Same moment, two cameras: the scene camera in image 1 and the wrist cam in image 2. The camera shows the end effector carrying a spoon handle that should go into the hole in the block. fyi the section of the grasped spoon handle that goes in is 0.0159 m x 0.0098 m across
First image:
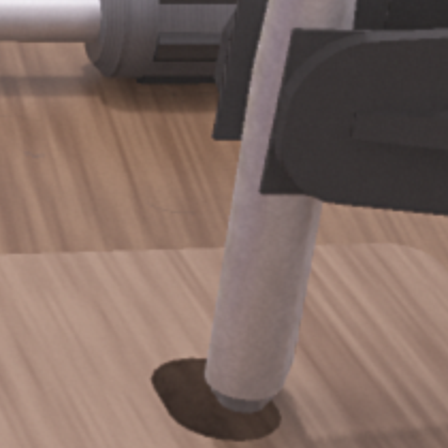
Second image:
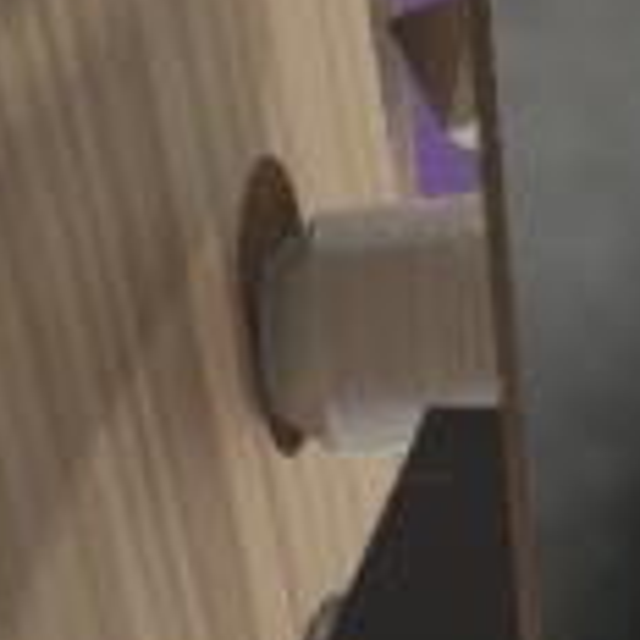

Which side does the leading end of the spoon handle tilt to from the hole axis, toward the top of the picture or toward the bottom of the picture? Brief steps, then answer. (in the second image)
Leading end at [273, 340]
10 mm back along its center line: [430, 321]
If it were straight, that would be at [430, 331]
The difference has a component of 10.0 px toward the top of the picture
At about 15.67 px/mm, that's 10.0 / 15.67 = 0.6 mm
Its back end leans asin(0.6 / 10) = 3° that way, so its leading end points toward the bottom of the picture
Answer: down
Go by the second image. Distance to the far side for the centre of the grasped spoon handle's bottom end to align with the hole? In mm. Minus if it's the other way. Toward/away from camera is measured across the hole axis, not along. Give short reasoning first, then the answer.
The second image: leading end at [273, 340], hole at [281, 305]
The first image: leading end at [245, 392], hole at [215, 398]
Let g be the gap along the axis, d the offset away from the second image's camera, and s the offset downward in the second image
s ≈ 2.2 mm
In the second image it looks -0.5 mm out along the axis: 0.96 g + 0.29 d = -0.5
In the first image it looks 3.5 mm across the axis (right is positive): -1.0 d + 0.06 s = 3.5
Solving: g = 0.5 mm, d = -3.4 mm
Answer: 3.4
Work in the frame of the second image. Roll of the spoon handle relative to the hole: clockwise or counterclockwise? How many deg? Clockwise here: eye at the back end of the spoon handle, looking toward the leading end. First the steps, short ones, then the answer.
Across its leading end, its midline runs from [268, 267] to [279, 415]
Matched to the hole, that would run from [257, 274] to [289, 405]
So it's rolled about 32° clockwise
Answer: 32° clockwise
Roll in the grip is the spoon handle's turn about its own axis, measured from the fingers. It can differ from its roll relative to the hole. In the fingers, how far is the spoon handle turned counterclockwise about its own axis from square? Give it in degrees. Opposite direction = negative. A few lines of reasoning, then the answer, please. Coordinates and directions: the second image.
Across its leading end, its midline runs from [268, 267] to [279, 415]
Square in the fingers, that would run from [257, 275] to [289, 404]
So it's rolled about 32° clockwise
Answer: -32
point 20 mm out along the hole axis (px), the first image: [241, 255]
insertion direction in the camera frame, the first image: [-0.07, 0.81, 0.58]
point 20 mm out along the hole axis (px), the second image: [585, 287]
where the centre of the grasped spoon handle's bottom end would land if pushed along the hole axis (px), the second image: [266, 341]
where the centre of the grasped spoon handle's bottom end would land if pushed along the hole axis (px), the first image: [244, 395]
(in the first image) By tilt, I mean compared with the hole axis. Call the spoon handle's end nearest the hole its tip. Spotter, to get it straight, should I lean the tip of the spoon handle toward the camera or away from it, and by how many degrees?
Toward the camera, 4°
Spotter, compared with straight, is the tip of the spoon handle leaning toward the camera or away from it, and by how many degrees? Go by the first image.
Away from the camera, 4°
